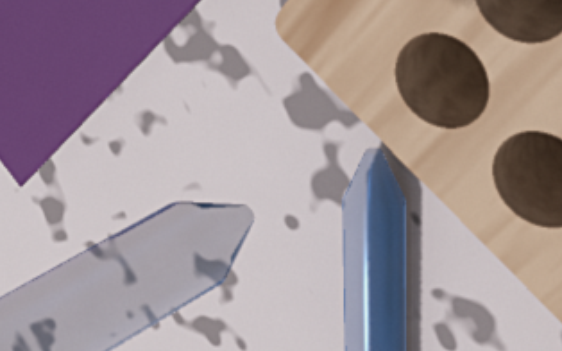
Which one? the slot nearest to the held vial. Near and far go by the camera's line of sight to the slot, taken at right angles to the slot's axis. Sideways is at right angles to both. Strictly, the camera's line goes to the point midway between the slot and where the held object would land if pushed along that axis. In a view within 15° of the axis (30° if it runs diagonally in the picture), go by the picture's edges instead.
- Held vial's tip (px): (245, 214)
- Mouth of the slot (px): (441, 80)
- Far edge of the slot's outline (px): (405, 103)
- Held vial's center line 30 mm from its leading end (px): (43, 331)
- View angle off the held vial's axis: 45°
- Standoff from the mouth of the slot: 41.1 mm
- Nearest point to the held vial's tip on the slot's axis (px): (232, 211)
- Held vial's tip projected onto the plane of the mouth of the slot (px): (453, 83)
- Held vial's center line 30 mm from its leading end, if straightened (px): (54, 335)
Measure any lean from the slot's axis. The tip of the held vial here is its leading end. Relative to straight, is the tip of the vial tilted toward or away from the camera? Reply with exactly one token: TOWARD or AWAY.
TOWARD
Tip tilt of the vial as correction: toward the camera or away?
As correction, the tip should be tilted 2° away from the camera.
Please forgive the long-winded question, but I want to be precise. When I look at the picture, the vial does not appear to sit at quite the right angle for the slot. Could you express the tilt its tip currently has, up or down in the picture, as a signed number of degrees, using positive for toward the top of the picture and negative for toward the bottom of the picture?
-2°
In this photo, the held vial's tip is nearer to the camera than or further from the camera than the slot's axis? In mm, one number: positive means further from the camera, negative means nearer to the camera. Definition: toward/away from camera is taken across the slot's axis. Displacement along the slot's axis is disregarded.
-1.2
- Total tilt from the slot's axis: 3°
